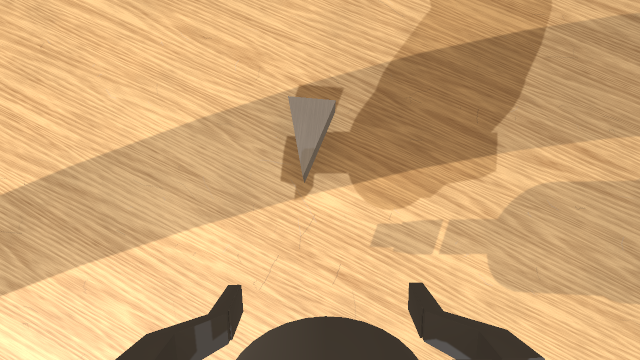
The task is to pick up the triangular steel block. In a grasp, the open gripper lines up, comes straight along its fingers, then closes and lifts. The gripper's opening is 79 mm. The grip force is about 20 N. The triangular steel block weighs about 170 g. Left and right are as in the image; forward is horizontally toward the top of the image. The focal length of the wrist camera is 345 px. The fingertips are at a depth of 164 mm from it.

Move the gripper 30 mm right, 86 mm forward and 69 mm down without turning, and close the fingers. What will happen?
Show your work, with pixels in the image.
Open fingertips: [312, 164] and [420, 162]
Their height above the table: 10 mm
Way in: a finger hits the triangular steel block at [302, 176].
Answer: A finger hits the triangular steel block on the way in.
